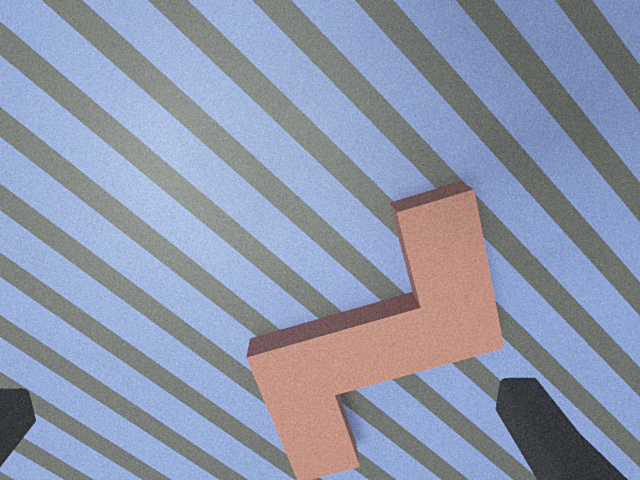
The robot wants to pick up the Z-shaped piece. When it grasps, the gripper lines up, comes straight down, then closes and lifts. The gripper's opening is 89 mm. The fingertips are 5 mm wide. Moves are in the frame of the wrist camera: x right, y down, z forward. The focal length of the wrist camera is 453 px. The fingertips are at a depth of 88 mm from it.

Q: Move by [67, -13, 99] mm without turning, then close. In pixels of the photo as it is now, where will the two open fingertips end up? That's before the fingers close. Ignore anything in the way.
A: [352, 283] and [565, 281]

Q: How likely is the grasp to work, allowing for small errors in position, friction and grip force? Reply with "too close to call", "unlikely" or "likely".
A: likely

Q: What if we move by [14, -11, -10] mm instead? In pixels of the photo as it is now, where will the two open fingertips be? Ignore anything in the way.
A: [81, 359] and [602, 349]

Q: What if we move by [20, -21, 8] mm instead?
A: [152, 290] and [574, 285]
